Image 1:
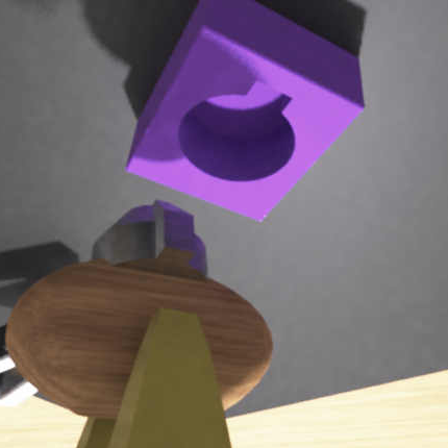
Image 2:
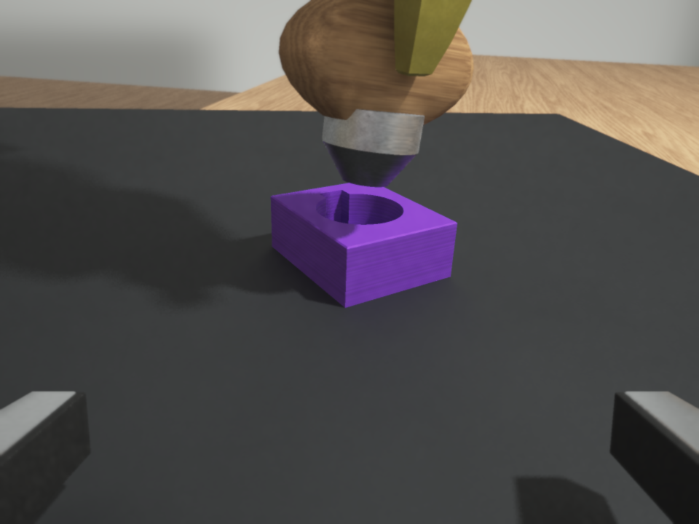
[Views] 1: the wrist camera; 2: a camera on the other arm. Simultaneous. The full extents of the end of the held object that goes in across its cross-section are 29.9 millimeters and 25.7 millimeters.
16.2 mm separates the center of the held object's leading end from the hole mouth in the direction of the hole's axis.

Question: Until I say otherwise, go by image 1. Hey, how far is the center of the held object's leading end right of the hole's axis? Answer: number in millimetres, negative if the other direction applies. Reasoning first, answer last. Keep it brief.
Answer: Tip at (149, 221), hole at (236, 142)
Gap along the axis ≈ 16.2 mm
Pushed straight in, it lands at (159, 172)
Its miss has a component of 71.9 px left
Scale that way ≈ 4.06 px/mm
Offset = 71.9 / 4.06 = 17.7 mm
Final answer: -17.7
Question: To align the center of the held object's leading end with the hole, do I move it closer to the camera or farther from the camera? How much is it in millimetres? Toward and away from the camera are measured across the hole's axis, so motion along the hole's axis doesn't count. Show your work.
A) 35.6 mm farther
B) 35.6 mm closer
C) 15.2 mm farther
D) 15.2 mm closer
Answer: Image 1: tip at (149, 221), hole at (236, 142)
Image 2: tip at (365, 181), hole at (359, 208)
Let g be the gap along the axis, d the offset away from image 1's camera, and s the offset to the right in image 1
s ≈ -17.7 mm
In image 1 it looks 20.8 mm out along the axis: 0.69 g + 0.72 d + 0.07 s = 20.8
In image 2 it looks 7.1 mm out along the axis: 0.94 g - 0.21 d + 0.27 s = 7.1
Solving: g = 16.0 mm, d = 15.2 mm
Final answer: D
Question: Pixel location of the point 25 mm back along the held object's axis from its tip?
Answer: (150, 314)
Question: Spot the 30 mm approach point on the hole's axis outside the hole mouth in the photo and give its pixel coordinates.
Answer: (227, 241)
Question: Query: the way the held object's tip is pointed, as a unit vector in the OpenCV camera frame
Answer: [-0.13, -0.80, 0.58]
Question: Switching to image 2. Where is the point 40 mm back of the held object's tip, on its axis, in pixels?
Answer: (387, 23)
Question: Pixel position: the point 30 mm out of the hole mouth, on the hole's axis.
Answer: (363, 113)
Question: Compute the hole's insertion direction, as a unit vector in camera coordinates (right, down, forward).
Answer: [-0.03, 0.90, 0.44]
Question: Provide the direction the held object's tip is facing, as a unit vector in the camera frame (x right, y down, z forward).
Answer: [-0.13, 0.94, 0.32]
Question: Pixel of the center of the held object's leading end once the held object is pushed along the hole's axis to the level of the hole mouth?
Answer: (362, 236)
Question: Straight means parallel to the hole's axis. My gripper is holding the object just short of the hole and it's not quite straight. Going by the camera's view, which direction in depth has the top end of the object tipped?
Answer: Away from the camera
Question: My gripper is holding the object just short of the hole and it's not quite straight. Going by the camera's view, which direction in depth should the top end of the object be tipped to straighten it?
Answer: Toward the camera
